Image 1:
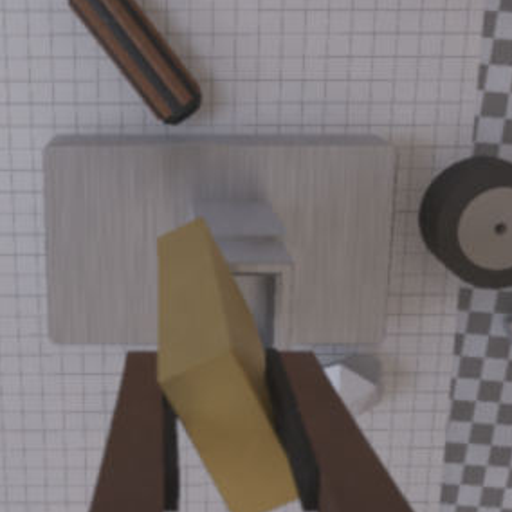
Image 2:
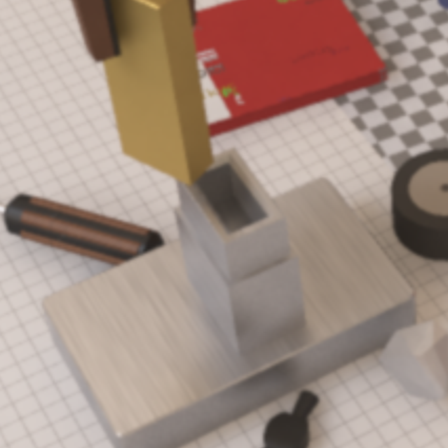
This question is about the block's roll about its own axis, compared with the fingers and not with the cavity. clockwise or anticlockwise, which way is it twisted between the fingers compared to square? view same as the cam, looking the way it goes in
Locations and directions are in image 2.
anticlockwise
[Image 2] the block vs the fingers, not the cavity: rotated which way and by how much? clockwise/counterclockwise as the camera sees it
counterclockwise, 26.7°
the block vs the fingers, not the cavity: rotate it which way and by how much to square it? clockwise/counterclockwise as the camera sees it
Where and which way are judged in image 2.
clockwise, 26.7°
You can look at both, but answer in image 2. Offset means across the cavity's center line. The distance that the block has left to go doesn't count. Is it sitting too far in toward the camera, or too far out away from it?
Too far out away from it
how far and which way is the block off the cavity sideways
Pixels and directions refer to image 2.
18.6 mm left
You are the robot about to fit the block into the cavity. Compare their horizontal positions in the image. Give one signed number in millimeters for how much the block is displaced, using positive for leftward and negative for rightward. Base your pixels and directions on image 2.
+18.6 mm
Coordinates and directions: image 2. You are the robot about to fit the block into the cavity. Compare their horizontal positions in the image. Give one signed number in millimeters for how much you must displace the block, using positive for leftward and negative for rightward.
-18.6 mm
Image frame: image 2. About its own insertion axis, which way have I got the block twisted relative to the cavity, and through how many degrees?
Counterclockwise, through 26.7 degrees.
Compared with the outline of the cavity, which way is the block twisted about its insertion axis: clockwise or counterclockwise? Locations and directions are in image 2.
It's twisted counterclockwise.
